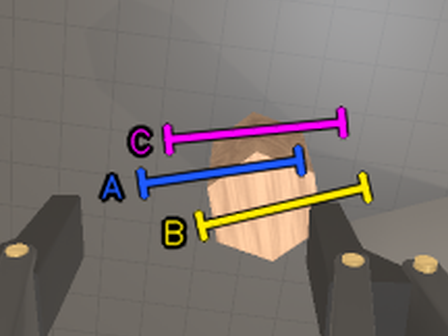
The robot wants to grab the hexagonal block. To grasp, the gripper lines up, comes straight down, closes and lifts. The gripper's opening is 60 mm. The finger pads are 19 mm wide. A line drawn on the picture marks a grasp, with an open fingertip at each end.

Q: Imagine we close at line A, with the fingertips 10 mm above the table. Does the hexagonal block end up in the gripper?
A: No
